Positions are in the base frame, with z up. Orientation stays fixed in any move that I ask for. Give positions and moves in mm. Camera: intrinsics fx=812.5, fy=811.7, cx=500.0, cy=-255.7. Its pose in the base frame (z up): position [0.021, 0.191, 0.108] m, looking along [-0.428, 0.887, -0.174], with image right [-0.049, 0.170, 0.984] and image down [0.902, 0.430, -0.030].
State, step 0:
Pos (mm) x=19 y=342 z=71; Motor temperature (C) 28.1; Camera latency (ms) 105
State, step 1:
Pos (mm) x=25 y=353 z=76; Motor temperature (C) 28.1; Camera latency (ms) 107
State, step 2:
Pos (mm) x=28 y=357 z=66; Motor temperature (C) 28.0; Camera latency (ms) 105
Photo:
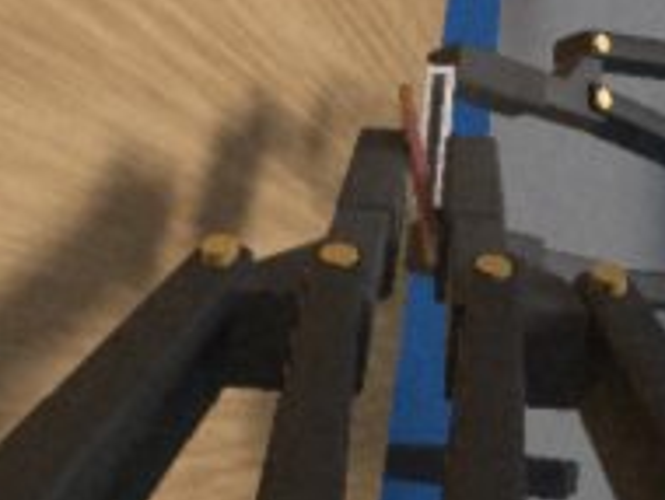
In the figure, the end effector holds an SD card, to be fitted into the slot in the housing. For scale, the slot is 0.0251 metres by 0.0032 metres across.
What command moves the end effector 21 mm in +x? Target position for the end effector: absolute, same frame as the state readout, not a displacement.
x=49 y=357 z=66

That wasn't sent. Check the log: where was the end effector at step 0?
x=19 y=342 z=71

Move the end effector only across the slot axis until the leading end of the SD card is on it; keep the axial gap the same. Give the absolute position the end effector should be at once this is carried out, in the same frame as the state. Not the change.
x=14 y=361 z=67
